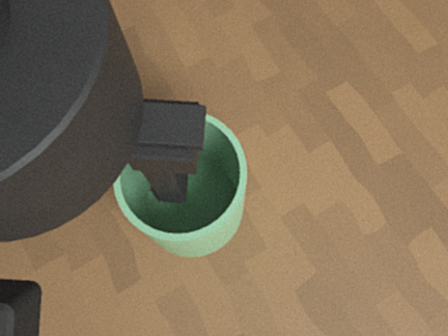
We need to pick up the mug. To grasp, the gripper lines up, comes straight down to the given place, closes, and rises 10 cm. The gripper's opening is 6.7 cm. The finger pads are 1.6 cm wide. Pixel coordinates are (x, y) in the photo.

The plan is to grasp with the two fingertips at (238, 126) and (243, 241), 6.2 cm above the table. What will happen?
It slips out as the fingers close.
